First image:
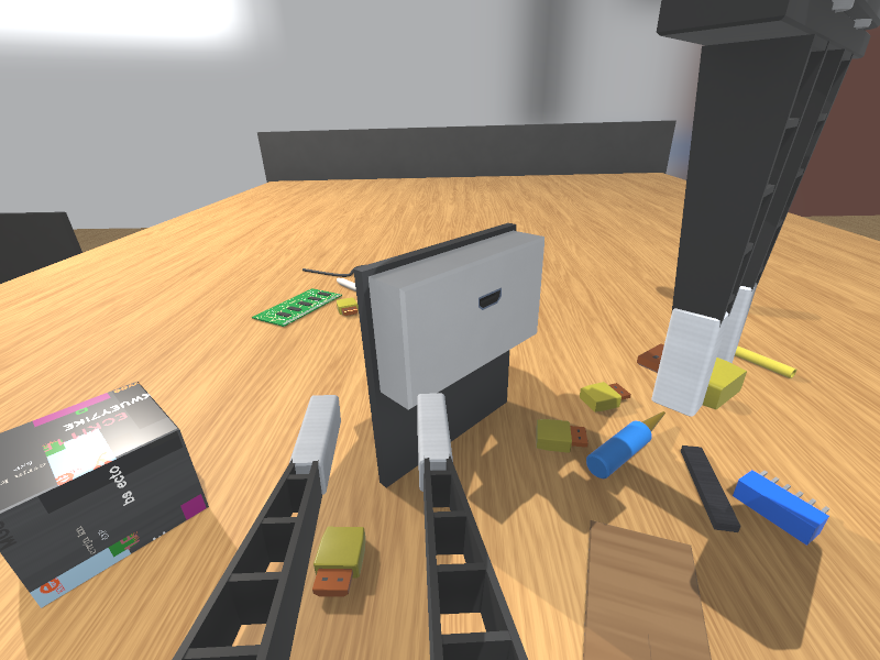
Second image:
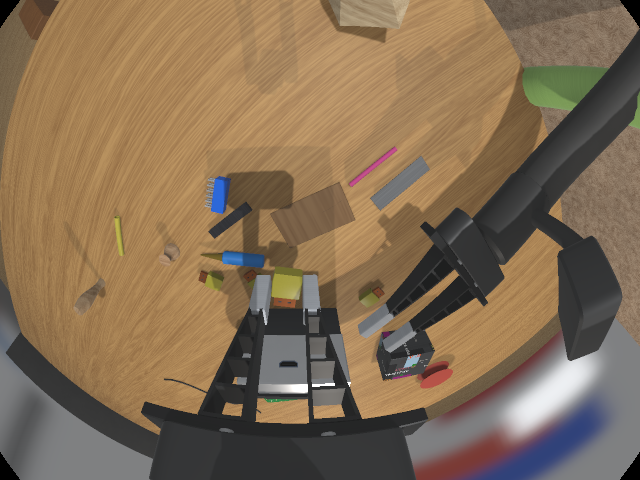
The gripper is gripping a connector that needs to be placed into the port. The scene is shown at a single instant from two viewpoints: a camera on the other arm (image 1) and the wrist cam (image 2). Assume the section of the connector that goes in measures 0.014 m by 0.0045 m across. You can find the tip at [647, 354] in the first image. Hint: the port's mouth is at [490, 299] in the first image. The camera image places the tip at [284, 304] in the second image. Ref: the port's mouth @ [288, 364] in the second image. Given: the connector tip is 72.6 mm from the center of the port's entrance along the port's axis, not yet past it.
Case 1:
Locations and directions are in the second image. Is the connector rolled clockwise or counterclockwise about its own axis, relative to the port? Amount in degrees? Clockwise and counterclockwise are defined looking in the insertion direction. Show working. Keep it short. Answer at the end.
Across its tip, its midline runs from [273, 303] to [294, 305]
Matched to the port, that would run from [273, 303] to [294, 305]
So it's rolled about 0°
Answer: 0°
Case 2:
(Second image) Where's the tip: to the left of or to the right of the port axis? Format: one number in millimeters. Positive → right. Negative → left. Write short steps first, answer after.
Tip at [284, 304], port at [288, 364]
Gap along the axis ≈ 72.6 mm
Pushed straight in, it lands at [290, 363]
Its miss has a component of 1.6 px right
Scale that way ≈ 1.15 px/mm
Offset = 1.6 / 1.15 = 1.4 mm
Answer: +1.4
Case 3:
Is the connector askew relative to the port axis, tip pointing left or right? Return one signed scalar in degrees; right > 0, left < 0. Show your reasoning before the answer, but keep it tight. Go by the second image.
Tip at [284, 304]
20 mm back along its center line: [287, 281]
If it were straight, that would be at [282, 280]
The difference has a component of 4.9 px right
At about 1.62 px/mm, that's 4.9 / 1.62 = 3.0 mm
Its tail end leans asin(3.0 / 20) = 9° that way, so its tip points left
Answer: -9
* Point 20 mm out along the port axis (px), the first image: [526, 311]
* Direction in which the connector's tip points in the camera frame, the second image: [-0.18, 0.88, 0.45]
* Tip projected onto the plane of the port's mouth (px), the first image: [488, 300]
